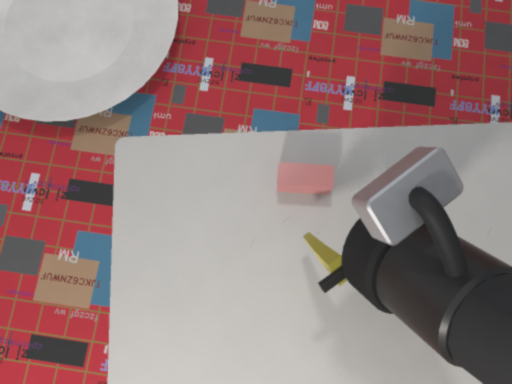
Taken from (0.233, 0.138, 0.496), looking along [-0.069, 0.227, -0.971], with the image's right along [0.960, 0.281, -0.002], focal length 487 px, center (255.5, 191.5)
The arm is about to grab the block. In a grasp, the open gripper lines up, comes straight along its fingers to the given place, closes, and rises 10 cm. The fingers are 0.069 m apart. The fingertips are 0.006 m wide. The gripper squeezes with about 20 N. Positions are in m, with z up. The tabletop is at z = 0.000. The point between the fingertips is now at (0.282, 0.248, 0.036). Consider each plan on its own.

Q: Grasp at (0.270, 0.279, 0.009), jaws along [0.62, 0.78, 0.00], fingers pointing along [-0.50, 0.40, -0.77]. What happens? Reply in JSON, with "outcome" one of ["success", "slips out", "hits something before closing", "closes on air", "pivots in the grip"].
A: {"outcome": "slips out"}

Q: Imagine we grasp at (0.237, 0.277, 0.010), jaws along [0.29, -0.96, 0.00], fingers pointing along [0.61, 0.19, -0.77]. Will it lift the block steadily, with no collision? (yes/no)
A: yes

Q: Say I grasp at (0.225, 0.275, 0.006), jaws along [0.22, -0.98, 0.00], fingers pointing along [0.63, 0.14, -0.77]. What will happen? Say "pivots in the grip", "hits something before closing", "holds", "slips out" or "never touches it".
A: holds

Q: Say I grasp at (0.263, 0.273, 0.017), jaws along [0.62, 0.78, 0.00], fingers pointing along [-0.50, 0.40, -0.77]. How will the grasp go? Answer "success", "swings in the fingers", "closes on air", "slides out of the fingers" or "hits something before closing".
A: slides out of the fingers

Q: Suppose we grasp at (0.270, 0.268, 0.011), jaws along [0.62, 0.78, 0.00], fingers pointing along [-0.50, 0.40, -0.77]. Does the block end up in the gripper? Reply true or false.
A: false

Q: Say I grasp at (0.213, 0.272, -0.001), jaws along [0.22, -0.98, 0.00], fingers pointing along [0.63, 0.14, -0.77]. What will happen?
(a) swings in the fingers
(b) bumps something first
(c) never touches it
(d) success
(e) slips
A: b

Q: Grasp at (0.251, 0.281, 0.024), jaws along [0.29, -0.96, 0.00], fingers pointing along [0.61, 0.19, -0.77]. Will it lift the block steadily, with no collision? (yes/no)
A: yes

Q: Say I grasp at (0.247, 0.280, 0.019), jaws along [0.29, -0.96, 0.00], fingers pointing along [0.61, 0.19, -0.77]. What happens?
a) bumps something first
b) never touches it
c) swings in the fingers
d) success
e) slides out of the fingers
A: d

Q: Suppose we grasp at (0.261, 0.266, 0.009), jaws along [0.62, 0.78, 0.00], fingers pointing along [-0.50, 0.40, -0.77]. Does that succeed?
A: No

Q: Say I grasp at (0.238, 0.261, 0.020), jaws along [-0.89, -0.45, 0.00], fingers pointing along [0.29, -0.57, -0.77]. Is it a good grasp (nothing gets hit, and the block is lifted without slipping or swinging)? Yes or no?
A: No

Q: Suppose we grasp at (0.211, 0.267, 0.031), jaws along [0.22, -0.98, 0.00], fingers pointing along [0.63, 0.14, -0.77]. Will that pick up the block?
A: No.
